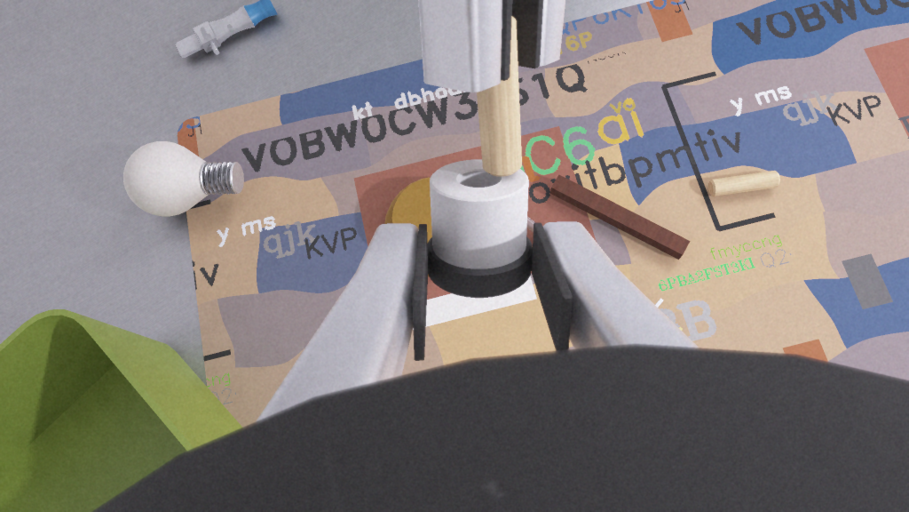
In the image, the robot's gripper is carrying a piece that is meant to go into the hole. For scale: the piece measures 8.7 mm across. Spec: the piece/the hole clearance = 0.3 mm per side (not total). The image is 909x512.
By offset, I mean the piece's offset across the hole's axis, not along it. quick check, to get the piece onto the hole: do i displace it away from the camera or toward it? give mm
toward the camera, 2.4 mm

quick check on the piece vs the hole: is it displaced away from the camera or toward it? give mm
away from the camera, 2.4 mm

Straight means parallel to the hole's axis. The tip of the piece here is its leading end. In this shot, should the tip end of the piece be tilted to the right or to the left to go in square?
It should be tilted to the left.

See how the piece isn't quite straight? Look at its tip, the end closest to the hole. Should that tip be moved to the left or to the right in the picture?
Left

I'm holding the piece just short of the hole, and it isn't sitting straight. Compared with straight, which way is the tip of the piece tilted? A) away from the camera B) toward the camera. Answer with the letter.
A

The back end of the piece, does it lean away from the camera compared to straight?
No

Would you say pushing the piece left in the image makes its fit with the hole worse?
No

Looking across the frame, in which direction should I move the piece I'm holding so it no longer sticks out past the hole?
To the left.
